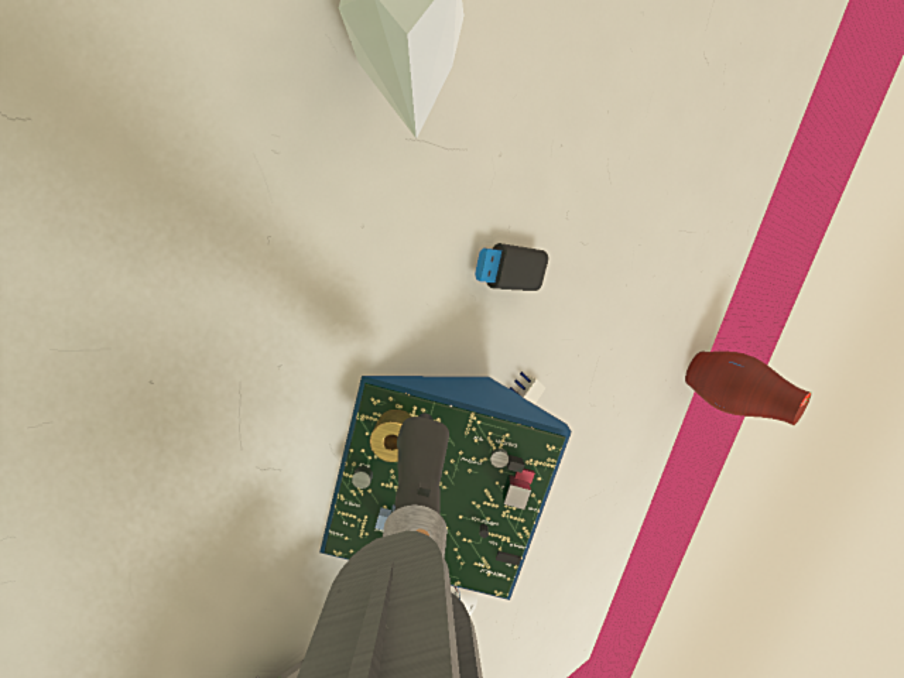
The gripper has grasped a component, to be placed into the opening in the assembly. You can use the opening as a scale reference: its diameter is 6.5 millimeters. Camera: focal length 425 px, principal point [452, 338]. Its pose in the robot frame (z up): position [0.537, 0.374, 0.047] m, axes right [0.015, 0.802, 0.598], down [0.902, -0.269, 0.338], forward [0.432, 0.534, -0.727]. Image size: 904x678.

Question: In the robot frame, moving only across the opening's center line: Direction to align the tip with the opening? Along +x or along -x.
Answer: +x

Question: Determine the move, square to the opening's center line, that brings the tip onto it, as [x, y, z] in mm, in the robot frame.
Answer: [9.0, -11.3, -6.1]

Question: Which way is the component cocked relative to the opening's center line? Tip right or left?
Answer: Left

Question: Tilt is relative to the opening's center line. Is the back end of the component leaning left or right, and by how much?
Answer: Right, 4°

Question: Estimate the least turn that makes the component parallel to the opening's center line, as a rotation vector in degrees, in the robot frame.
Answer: [2, -6, -4]

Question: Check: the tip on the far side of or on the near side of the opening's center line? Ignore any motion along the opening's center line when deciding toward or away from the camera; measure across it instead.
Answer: Near side

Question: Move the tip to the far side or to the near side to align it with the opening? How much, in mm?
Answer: 12.4 mm to the far side

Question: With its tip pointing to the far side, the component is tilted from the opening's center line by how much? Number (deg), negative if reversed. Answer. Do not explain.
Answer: -6

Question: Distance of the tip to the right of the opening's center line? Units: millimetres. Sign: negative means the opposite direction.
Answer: 9.6
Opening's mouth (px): [391, 442]
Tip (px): [424, 420]
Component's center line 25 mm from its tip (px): [421, 461]
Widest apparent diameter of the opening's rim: 17 px
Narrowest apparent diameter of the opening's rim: 16 px
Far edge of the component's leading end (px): [422, 427]
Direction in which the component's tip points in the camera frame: [-0.02, -0.33, 0.94]
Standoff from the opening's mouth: 0.5 mm
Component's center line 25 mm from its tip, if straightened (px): [418, 452]
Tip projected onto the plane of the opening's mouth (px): [424, 419]
